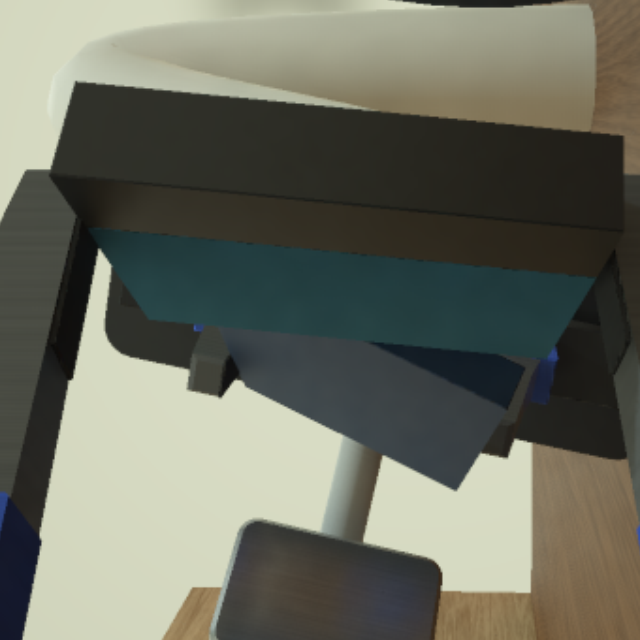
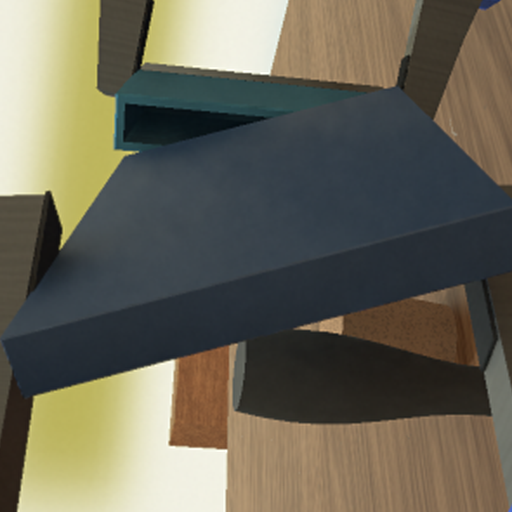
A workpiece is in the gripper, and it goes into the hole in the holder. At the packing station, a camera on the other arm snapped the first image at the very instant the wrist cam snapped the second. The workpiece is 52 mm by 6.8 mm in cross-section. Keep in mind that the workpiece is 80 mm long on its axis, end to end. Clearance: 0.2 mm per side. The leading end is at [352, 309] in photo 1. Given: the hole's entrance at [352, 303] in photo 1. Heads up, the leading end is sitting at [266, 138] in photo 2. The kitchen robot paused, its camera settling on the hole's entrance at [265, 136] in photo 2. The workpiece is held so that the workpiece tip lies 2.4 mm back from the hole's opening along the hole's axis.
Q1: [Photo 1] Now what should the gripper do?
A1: Twist the workpiece 20 deg clockwise, as seen from its tail end. Then push it straight in.
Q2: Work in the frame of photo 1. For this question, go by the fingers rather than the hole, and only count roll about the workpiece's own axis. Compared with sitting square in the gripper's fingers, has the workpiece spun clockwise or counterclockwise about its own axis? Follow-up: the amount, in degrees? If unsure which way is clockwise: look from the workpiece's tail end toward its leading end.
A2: Counterclockwise, 14 deg
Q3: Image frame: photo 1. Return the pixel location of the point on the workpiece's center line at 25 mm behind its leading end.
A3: [353, 356]
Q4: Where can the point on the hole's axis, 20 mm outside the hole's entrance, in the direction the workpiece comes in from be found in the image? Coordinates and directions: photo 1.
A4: [354, 343]
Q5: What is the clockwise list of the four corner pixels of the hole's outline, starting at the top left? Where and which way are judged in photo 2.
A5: [124, 103], [405, 130], [400, 167], [123, 141]
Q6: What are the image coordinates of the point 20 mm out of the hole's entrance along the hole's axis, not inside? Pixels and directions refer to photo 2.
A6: [267, 160]
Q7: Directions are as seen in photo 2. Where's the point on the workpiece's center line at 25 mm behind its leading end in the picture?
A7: [266, 169]
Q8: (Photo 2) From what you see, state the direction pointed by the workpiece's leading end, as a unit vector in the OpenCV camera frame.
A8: [-0.08, -0.28, 0.96]
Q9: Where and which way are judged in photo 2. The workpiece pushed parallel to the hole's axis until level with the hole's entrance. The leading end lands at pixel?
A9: [266, 135]
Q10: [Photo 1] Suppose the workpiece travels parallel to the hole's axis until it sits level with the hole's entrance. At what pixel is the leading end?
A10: [352, 304]
